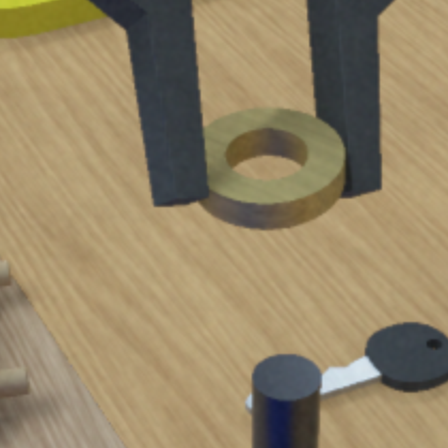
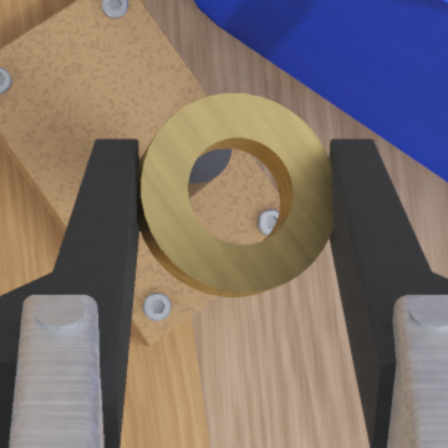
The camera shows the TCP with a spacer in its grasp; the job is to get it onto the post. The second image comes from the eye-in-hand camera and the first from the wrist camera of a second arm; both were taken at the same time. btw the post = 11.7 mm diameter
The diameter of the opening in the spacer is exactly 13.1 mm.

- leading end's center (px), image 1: (267, 181)
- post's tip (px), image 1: (287, 376)
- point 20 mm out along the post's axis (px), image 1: (289, 281)
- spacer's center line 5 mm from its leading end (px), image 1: (267, 156)
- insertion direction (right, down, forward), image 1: [-0.04, 0.75, 0.66]
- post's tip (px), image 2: (195, 145)
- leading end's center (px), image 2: (229, 199)
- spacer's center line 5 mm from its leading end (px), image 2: (240, 191)
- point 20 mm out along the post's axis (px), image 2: (218, 120)
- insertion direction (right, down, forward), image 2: [-0.17, 0.19, 0.97]
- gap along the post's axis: 31.0 mm
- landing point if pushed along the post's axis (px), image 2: (190, 225)
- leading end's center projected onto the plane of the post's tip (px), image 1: (266, 330)
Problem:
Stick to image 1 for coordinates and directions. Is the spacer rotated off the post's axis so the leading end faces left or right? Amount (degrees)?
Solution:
1.9 deg right
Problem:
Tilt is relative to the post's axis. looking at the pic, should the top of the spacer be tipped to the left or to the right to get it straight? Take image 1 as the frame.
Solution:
right
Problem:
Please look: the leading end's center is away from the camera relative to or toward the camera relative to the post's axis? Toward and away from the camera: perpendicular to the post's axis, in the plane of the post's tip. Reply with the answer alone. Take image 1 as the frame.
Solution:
away
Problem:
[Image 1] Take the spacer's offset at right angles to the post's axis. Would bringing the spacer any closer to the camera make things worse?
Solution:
No
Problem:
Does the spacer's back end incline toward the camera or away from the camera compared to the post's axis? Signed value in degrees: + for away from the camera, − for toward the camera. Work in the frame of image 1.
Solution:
-4.9
